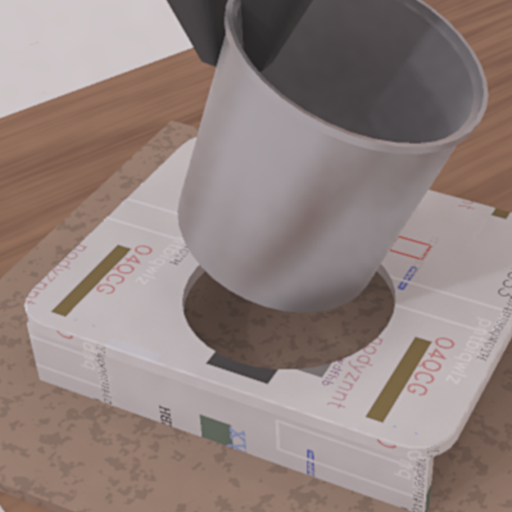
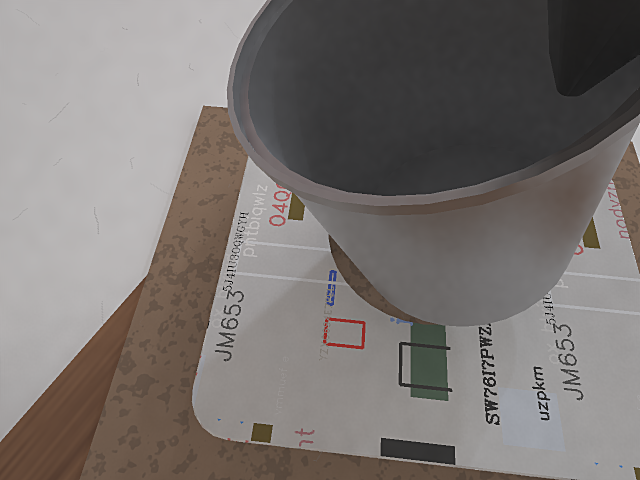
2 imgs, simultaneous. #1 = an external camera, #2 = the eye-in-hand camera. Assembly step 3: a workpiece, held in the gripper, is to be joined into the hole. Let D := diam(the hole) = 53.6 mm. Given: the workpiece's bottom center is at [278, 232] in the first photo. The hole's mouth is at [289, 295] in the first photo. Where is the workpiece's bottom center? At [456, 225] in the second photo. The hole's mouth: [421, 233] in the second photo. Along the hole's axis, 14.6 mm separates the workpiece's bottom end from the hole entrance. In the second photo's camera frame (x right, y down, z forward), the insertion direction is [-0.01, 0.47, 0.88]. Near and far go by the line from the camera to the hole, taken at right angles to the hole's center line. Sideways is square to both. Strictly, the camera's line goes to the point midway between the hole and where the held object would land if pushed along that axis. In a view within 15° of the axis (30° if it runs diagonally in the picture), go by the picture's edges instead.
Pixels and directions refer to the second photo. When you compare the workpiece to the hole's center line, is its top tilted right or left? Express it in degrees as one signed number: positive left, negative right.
18
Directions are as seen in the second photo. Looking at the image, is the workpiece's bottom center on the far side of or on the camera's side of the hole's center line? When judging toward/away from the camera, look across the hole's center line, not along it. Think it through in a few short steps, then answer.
The second photo: bottom at [456, 225], hole at [421, 233]
The first photo: bottom at [278, 232], hole at [289, 295]
Let g be the gap along the axis, d the offset away from the second photo's camera, and s the offset to the right in the second photo
s ≈ 7.1 mm
In the second photo it looks 5.1 mm out along the axis: 0.53 g + 0.84 d - 0.05 s = 5.1
In the first photo it looks 15.9 mm out along the axis: 0.76 g - 0.39 d + 0.51 s = 15.9
Solving: g = 14.7 mm, d = -2.8 mm
Final answer: Camera's side
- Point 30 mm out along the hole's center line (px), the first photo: [286, 198]
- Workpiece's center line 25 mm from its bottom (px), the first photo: [311, 160]
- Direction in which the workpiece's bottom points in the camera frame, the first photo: [-0.36, 0.61, 0.70]
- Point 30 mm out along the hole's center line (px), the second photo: [451, 167]
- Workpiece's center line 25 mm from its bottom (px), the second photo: [446, 165]
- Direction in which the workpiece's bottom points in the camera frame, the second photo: [0.35, 0.45, 0.82]
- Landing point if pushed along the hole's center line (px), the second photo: [440, 252]
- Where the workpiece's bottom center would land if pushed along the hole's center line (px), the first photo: [280, 277]
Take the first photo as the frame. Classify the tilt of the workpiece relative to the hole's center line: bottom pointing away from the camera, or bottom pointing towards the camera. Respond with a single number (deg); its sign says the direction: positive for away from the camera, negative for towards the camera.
9
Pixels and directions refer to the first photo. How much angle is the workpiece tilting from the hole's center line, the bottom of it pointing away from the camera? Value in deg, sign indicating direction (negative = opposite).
9
